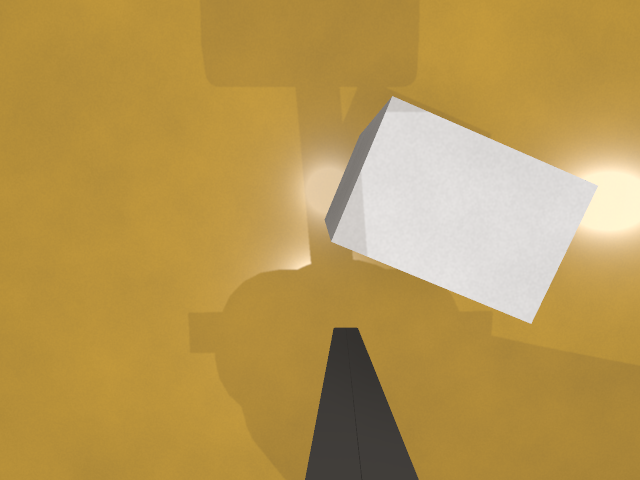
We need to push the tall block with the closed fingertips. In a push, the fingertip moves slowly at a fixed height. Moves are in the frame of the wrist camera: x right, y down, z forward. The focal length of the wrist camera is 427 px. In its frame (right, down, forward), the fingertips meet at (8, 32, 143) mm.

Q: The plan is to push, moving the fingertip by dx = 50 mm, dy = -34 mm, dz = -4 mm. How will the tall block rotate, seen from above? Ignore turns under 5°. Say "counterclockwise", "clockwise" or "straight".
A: counterclockwise

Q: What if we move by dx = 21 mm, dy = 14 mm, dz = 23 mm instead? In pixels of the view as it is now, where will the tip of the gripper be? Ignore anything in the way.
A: (395, 358)

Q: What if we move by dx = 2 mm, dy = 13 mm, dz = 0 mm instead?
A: (350, 373)

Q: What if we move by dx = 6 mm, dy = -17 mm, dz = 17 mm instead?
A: (359, 279)

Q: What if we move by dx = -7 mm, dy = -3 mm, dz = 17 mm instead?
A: (324, 319)
